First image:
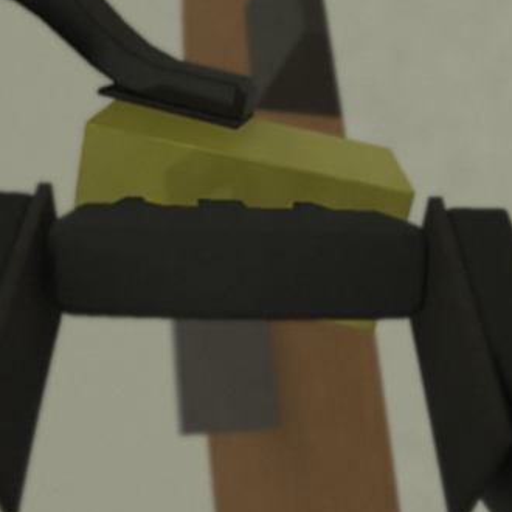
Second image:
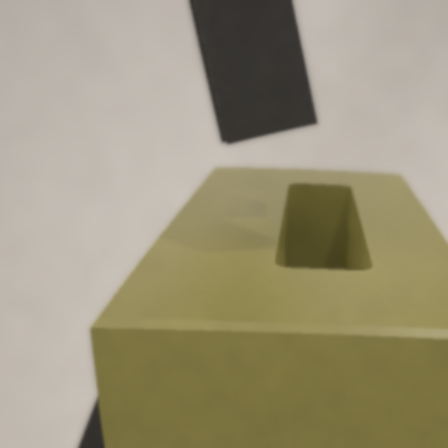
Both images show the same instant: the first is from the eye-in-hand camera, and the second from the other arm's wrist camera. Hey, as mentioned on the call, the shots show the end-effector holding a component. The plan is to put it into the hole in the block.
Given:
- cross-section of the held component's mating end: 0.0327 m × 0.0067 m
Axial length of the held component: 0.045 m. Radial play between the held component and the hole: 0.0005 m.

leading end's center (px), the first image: [218, 220]
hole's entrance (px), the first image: [232, 241]
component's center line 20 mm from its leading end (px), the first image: [226, 237]
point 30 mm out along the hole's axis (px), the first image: [216, 325]
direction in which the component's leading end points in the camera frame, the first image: [-0.18, -0.04, 0.98]
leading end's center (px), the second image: [258, 135]
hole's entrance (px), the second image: [321, 216]
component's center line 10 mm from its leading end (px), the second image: [235, 32]
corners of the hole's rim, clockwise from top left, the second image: [289, 182], [350, 185], [374, 271], [273, 267]
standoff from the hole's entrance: 8 mm
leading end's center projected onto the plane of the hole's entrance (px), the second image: [256, 221]
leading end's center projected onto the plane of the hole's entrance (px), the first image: [222, 203]
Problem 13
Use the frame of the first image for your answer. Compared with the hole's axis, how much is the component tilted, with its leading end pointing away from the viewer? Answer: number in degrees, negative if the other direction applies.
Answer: 15
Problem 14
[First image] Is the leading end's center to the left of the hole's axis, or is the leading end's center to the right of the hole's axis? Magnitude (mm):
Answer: 3 mm left
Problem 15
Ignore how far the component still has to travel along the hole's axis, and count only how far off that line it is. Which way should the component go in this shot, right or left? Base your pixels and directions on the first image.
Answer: It should go right.
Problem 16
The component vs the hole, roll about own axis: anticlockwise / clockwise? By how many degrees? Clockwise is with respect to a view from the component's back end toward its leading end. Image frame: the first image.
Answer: 9° anticlockwise
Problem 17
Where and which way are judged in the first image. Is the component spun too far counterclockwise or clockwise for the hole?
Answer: Counterclockwise
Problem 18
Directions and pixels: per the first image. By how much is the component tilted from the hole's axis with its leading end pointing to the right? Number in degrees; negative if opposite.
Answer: -5
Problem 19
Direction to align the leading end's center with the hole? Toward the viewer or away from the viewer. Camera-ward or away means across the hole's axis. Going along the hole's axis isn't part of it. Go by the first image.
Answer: away
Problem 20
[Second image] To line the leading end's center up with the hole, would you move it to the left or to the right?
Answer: right
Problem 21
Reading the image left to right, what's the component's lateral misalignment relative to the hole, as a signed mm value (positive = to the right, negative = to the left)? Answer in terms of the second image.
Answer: -6 mm
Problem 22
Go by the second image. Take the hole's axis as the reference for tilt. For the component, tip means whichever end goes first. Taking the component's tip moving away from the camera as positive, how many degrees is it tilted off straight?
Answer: -6°
